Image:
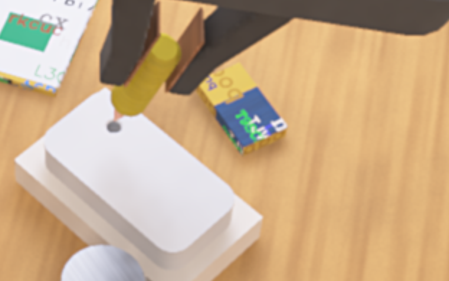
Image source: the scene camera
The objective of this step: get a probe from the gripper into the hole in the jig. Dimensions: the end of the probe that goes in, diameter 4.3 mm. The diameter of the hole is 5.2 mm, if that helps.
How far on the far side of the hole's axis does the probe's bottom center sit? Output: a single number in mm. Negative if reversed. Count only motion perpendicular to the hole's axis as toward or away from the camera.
-4

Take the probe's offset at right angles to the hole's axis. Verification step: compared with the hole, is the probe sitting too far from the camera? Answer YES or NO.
NO

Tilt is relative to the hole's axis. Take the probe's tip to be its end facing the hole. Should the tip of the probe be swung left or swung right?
It should be swung right.

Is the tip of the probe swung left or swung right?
It's swung left.

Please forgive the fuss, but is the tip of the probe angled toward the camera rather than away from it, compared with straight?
No

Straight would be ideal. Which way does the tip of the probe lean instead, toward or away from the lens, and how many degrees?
Away from the lens, 9°
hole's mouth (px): (113, 126)
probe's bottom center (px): (114, 120)
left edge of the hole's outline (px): (106, 126)
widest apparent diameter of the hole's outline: 15 px
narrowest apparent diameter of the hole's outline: 12 px
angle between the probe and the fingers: 0°
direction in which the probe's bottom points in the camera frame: [-0.28, 0.47, 0.84]
